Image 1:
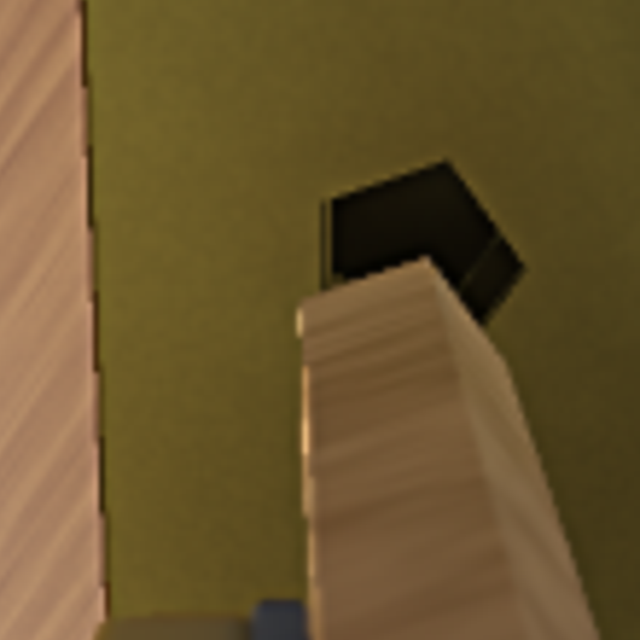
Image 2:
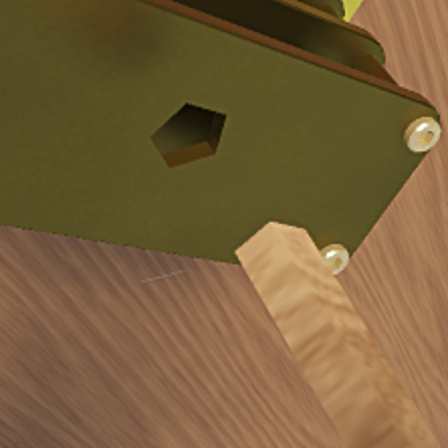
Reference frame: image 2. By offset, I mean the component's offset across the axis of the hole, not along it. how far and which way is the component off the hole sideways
0.8 mm right

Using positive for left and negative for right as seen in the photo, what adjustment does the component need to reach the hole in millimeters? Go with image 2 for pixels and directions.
+0.8 mm

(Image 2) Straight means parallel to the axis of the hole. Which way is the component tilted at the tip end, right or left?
Right
